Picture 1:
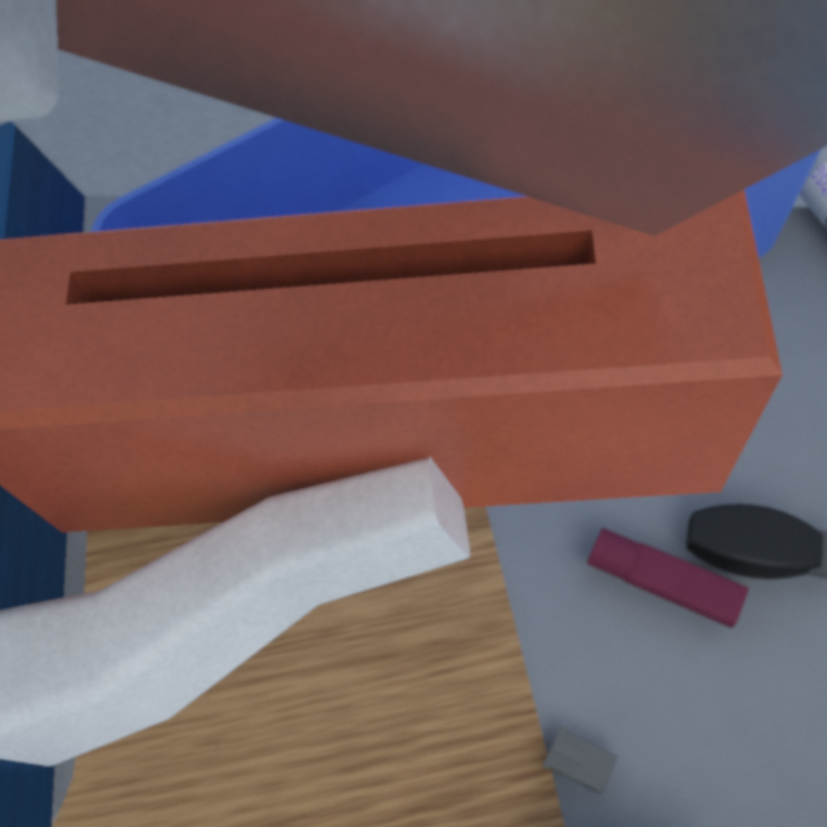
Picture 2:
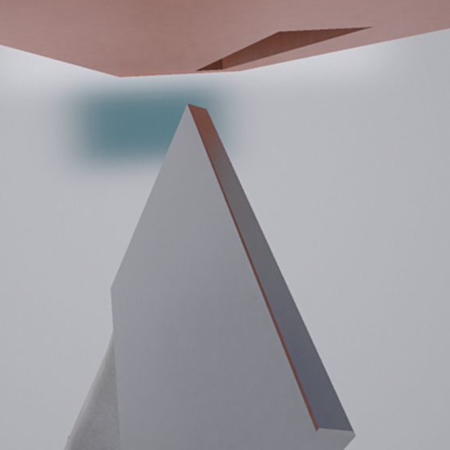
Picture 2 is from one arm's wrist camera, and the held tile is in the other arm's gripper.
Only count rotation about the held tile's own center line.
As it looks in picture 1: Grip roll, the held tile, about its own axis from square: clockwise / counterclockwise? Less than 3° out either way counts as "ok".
Clockwise
